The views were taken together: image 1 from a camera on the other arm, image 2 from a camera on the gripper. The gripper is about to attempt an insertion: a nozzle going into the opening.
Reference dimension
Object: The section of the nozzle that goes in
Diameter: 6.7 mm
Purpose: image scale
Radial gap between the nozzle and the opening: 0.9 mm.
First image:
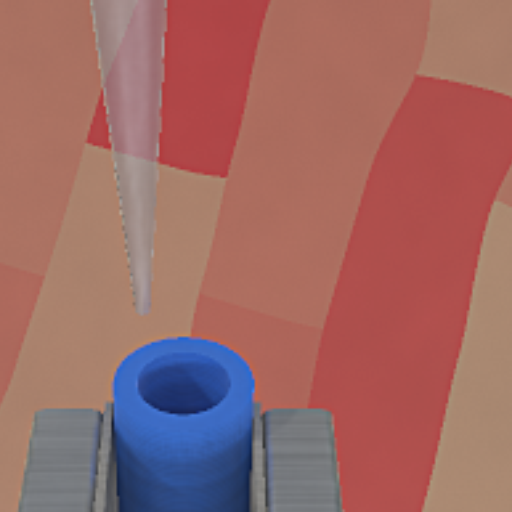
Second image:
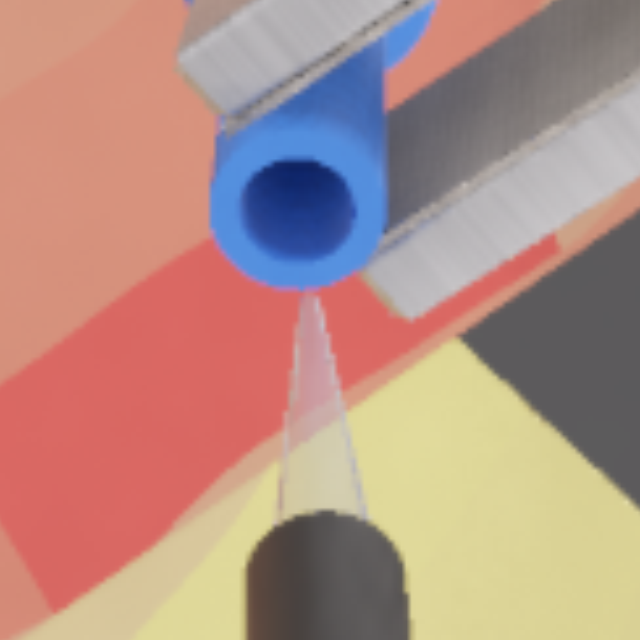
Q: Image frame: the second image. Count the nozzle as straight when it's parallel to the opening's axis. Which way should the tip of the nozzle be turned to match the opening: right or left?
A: Right
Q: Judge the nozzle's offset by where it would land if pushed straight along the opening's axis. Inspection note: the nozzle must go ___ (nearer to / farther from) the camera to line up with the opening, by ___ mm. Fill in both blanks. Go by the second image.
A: Nearer to, 3.7 mm
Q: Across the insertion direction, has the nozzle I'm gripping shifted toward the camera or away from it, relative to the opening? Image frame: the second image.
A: It has shifted away from the camera.
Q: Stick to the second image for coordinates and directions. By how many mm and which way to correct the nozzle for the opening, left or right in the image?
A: 1.2 mm left
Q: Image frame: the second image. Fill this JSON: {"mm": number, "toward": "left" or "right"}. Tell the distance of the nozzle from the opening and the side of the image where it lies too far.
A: {"mm": 1.2, "toward": "right"}
